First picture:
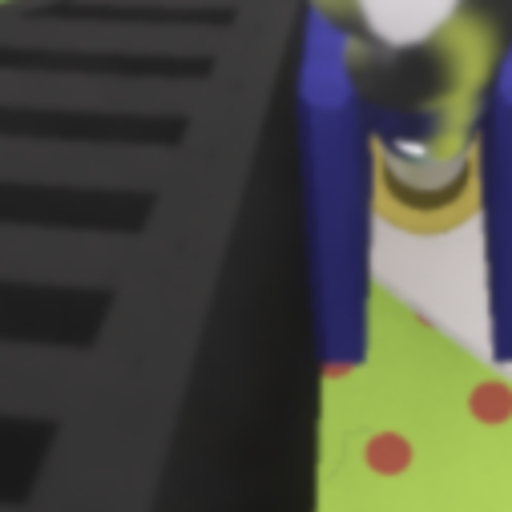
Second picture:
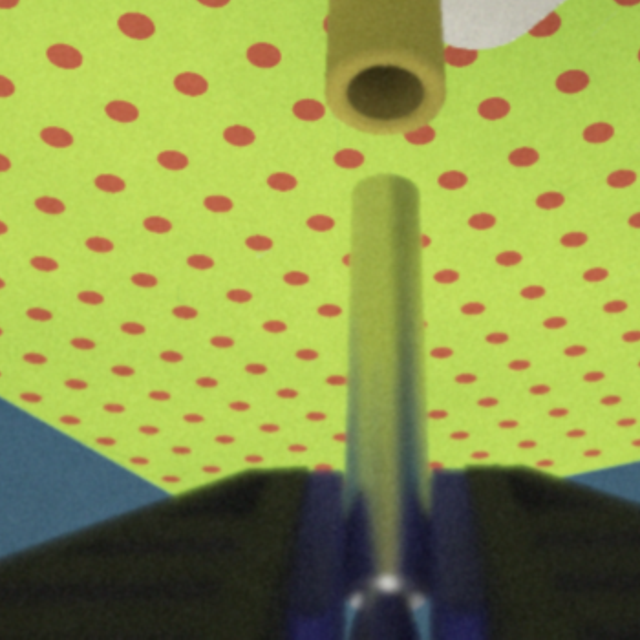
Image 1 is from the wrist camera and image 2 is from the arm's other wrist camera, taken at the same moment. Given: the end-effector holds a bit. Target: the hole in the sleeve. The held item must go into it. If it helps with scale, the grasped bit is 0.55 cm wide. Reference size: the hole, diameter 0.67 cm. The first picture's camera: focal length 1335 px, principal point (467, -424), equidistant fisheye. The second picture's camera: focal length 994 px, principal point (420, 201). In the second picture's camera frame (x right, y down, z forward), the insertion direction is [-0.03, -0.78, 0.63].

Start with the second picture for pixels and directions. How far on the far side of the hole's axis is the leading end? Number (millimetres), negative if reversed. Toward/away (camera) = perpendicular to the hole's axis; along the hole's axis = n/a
1

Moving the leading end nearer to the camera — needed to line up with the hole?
Yes

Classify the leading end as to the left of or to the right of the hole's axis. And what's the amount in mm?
0 mm

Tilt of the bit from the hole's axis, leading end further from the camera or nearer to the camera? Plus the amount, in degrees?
0°
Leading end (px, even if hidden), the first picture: (426, 152)
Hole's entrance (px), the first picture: (426, 168)
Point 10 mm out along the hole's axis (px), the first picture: (426, 161)
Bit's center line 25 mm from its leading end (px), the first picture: (425, 120)
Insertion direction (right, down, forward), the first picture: [-0.03, 0.48, 0.88]
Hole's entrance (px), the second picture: (385, 97)
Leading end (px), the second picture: (385, 190)
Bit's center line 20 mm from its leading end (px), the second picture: (386, 420)
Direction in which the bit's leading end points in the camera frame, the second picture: [-0.03, -0.78, 0.63]
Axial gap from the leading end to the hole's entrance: 10 mm
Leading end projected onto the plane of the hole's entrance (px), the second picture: (385, 102)
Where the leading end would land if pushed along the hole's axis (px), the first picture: (426, 160)
